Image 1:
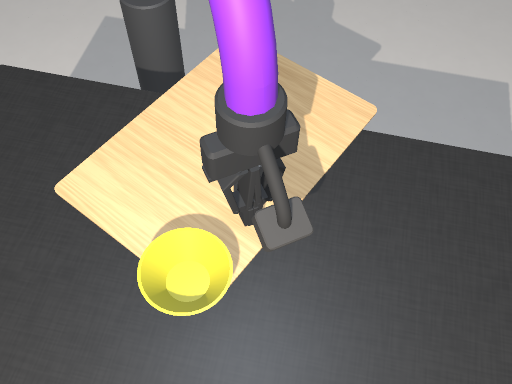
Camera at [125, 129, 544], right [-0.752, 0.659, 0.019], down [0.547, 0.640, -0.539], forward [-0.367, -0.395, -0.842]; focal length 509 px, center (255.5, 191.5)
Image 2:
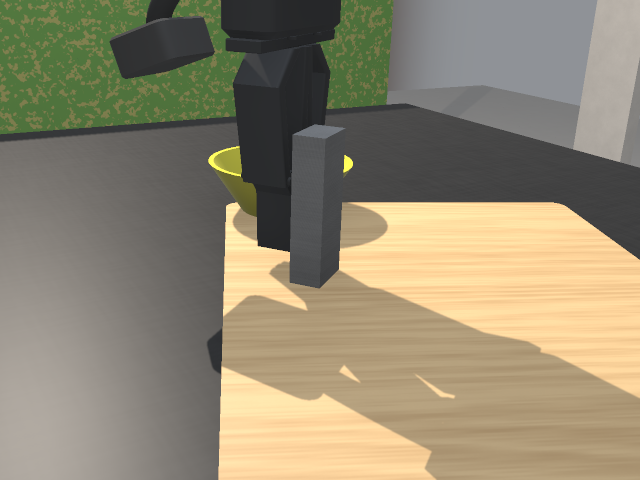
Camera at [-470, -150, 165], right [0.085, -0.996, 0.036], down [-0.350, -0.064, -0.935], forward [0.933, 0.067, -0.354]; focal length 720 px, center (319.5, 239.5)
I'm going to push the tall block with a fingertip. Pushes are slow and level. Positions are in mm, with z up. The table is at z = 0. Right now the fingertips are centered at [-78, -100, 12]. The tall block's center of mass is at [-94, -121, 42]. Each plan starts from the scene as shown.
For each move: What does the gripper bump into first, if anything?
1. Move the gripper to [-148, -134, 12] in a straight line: The tall block
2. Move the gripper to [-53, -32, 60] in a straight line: Nothing
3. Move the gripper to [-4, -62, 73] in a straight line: Nothing
